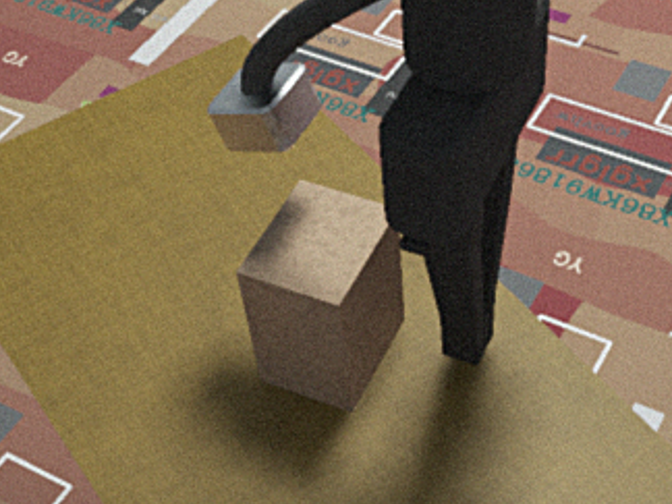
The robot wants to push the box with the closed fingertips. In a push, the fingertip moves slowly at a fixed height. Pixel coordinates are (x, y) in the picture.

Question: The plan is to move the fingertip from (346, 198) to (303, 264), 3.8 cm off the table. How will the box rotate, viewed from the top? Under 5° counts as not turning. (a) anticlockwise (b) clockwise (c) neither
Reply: a

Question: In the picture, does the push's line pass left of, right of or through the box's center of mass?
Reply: Left of it

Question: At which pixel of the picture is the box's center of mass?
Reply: (326, 297)

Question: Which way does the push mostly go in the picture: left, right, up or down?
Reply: down
